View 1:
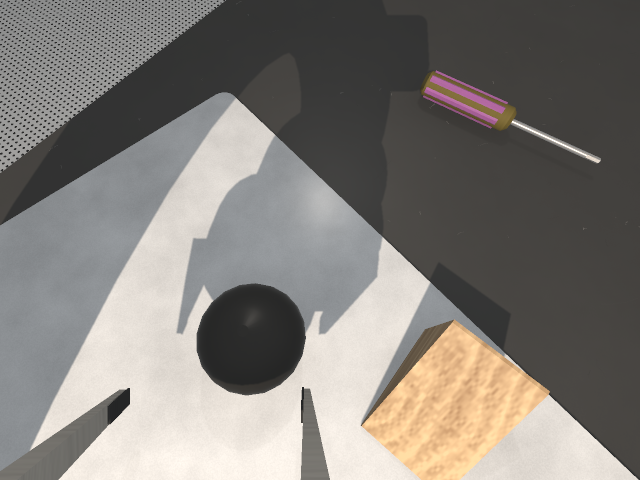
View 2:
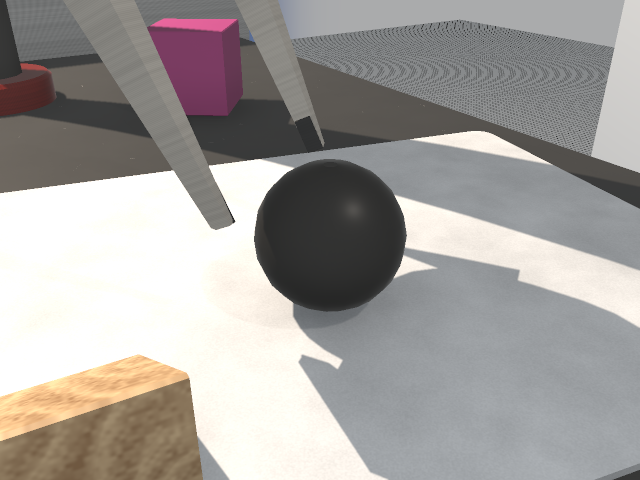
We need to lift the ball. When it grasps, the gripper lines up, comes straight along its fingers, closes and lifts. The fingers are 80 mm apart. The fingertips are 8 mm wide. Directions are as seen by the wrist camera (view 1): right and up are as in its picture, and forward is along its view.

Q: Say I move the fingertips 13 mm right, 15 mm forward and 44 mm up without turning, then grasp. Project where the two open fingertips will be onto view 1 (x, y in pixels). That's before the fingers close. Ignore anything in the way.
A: (172, 295) and (327, 295)

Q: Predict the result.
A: It slips out as the fingers close.

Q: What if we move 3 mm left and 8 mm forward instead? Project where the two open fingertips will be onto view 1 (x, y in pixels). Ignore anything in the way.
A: (132, 388) and (295, 387)
